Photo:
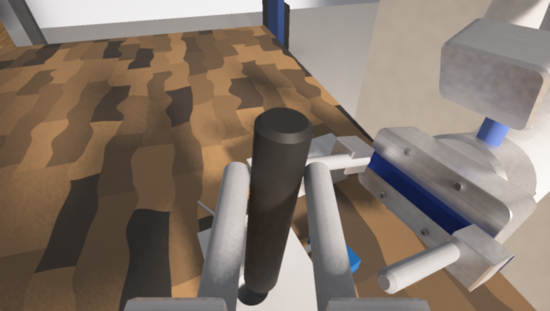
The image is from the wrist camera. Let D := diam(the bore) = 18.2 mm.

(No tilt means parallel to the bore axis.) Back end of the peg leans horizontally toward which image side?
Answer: Right
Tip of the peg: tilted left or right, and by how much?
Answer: Left by 6°
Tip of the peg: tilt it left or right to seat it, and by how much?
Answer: Right by 6°
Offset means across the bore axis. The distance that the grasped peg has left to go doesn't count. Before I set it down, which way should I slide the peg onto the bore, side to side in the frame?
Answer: Left
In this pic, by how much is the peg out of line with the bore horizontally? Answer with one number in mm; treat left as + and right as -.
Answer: -4.8 mm
